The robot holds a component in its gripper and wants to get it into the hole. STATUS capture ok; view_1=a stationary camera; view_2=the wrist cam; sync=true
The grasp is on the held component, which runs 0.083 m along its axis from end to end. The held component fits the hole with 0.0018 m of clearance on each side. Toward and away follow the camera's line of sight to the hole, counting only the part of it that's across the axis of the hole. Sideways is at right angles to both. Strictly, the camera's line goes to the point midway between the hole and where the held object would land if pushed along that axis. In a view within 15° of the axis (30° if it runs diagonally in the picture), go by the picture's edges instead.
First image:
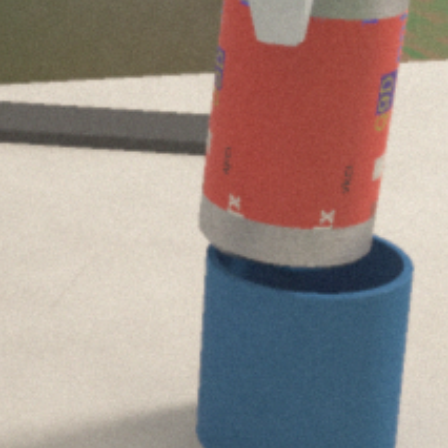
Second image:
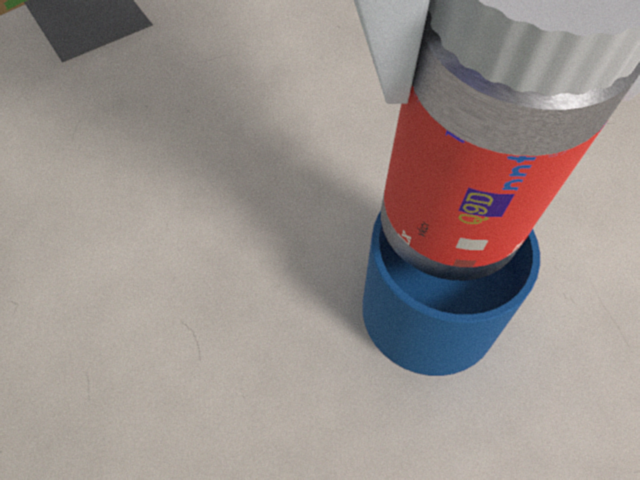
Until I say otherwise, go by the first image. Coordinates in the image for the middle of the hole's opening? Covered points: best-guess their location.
(309, 256)

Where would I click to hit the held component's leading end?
(283, 240)

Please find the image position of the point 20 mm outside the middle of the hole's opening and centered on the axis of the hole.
(316, 174)

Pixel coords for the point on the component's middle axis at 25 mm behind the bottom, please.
(297, 136)

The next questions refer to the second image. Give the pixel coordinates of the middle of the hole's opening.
(455, 244)

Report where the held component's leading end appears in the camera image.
(449, 219)

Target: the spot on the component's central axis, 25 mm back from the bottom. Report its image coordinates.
(471, 168)

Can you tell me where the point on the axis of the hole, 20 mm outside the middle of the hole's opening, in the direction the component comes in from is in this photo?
(471, 203)

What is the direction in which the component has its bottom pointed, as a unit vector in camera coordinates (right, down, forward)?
[-0.01, 0.47, 0.88]

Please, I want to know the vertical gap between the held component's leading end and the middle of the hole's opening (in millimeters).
3 mm

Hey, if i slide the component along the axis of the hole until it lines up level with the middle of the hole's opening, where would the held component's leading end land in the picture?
(447, 226)

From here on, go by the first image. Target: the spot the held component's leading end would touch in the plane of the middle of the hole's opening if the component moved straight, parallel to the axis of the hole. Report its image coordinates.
(282, 254)

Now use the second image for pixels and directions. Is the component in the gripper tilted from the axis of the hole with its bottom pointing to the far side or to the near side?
far side

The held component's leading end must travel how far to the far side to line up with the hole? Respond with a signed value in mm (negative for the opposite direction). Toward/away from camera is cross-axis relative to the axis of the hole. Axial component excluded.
-5

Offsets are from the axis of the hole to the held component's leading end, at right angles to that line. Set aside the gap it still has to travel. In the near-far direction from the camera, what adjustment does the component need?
Move it nearer the camera.

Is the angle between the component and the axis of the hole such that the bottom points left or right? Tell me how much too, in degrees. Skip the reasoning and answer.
left, 2°

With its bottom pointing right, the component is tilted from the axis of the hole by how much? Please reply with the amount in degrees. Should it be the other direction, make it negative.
-2

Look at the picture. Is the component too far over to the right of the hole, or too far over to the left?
left

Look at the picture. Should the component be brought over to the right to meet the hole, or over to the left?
right
